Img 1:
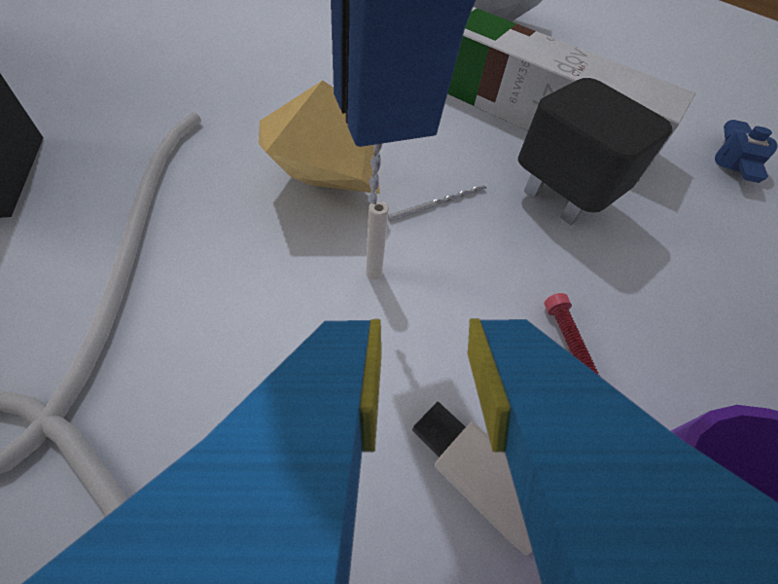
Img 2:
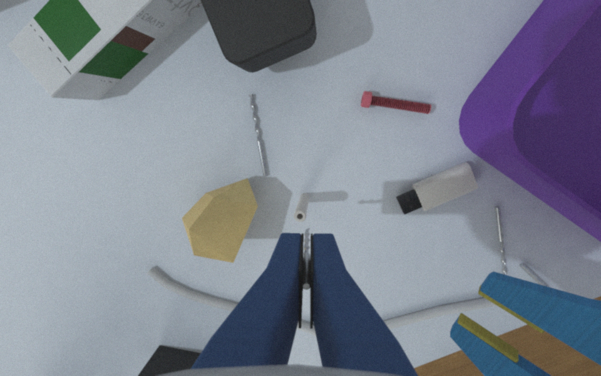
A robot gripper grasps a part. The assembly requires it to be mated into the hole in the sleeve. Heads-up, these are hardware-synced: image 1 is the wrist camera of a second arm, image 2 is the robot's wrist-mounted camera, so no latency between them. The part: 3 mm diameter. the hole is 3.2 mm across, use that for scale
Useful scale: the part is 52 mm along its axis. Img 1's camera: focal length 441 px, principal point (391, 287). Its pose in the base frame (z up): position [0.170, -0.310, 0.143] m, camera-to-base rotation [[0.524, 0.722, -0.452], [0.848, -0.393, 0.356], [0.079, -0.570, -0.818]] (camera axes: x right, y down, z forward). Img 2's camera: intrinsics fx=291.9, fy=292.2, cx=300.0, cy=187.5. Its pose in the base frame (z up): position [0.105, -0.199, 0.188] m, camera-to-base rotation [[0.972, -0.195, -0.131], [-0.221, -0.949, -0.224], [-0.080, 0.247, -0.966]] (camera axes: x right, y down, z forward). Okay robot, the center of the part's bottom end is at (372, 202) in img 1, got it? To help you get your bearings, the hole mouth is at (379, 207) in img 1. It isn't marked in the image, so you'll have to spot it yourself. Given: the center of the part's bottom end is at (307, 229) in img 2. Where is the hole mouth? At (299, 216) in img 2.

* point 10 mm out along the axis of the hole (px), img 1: (380, 184)
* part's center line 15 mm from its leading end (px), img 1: (375, 165)
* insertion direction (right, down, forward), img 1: [-0.08, 0.57, 0.82]
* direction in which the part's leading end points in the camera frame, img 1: [-0.10, 0.53, 0.84]
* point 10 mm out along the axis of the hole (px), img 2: (298, 223)
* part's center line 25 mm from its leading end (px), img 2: (307, 251)
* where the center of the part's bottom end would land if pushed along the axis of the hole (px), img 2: (308, 224)
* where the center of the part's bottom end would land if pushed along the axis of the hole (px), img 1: (371, 219)

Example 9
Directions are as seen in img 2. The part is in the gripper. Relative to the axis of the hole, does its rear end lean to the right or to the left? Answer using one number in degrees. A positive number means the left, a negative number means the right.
-3

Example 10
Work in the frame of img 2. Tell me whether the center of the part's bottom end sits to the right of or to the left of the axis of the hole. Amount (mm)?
5 mm right

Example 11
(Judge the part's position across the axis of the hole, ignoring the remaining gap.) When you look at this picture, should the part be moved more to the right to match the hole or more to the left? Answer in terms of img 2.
left

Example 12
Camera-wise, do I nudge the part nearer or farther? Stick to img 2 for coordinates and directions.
nearer
